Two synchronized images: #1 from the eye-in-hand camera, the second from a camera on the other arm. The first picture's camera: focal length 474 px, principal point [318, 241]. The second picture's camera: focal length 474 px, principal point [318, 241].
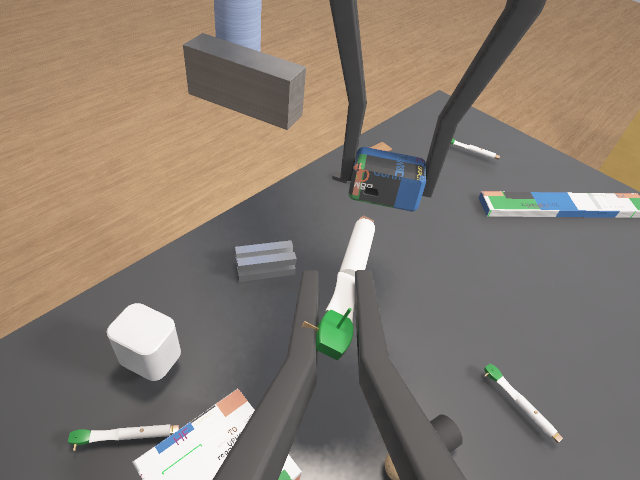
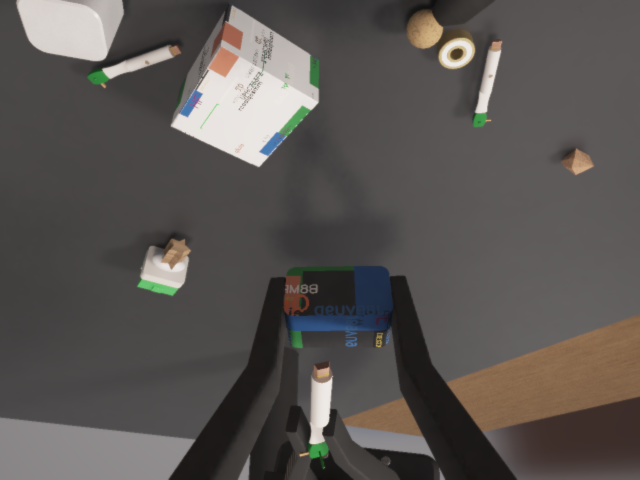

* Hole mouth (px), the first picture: [371, 191]
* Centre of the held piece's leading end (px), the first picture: [366, 220]
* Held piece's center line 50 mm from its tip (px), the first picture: [339, 316]
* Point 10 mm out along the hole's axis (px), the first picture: [369, 205]
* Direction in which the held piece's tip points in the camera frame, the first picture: [0.22, -0.50, 0.84]
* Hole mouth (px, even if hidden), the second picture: [320, 319]
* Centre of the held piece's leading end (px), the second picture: [322, 365]
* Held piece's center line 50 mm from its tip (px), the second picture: [318, 439]
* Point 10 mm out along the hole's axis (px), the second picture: [321, 339]
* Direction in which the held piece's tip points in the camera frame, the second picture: [0.03, -0.74, -0.67]
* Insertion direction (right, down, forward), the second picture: [-0.04, -0.70, -0.72]
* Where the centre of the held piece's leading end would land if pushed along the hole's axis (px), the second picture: [319, 324]
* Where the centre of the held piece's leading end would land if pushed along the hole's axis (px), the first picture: [372, 188]
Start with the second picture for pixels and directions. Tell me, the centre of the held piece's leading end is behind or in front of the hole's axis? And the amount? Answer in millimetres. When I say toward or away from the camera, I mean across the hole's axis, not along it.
In front, 2 mm
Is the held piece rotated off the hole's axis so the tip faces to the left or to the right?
Right
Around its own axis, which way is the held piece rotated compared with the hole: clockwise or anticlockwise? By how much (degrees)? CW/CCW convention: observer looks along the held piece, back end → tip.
Clockwise, 16°
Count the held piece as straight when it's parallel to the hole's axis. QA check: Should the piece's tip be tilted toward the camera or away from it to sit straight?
The tip should be tilted 3° toward the camera.
